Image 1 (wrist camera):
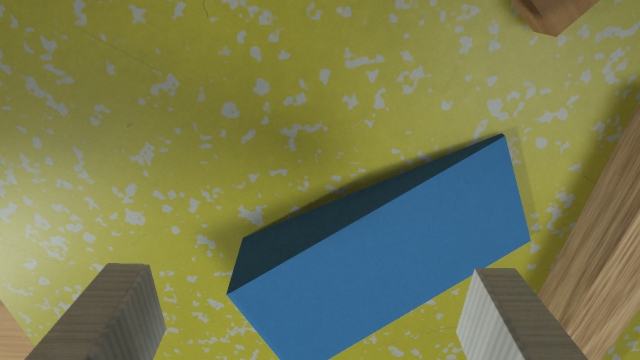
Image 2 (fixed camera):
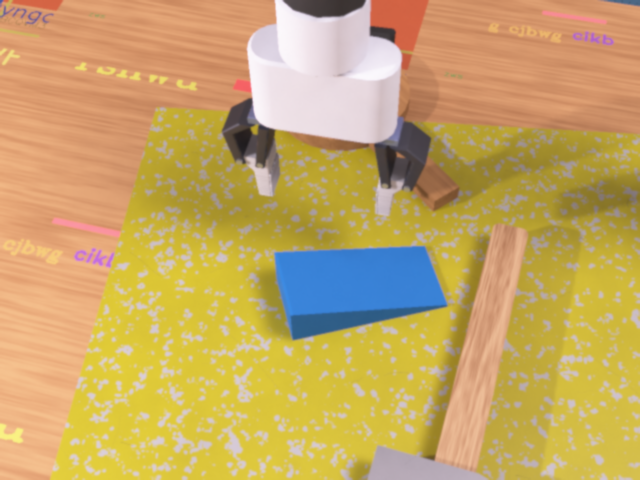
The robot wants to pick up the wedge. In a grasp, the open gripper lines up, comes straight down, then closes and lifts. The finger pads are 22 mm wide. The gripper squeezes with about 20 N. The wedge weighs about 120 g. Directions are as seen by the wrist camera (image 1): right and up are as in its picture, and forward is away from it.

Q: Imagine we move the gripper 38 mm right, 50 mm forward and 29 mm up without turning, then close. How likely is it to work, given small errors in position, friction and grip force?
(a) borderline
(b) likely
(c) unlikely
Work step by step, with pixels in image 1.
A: Open fingertips: (314, 180) and (510, 183)
Their height above the table: 13 mm
Way in: clear.
The fingers overlap it by 6 mm from their tips.
They meet a corner or a slope.
That's too steep for friction to hold.
Answer: c
